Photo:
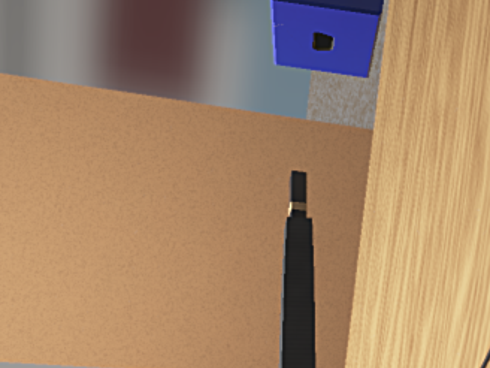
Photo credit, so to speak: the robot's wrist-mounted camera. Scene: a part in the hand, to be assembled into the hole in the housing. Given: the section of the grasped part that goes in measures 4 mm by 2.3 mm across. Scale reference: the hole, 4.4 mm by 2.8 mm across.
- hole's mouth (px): (323, 42)
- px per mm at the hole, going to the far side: 3.8
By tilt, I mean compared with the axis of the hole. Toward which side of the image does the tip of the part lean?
Left
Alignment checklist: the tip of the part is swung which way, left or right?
left
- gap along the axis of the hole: 22.1 mm
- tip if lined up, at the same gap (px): (301, 179)
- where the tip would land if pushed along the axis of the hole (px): (320, 36)
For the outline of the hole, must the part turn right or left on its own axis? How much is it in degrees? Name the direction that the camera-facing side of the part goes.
5 degrees left
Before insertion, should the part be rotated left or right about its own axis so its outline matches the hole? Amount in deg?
5 degrees left
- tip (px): (298, 175)
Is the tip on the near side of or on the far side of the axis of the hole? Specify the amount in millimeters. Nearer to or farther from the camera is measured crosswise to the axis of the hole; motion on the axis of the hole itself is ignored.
1.5 mm to the near side
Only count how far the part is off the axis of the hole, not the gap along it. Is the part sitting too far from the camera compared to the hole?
No
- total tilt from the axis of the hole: 8 degrees
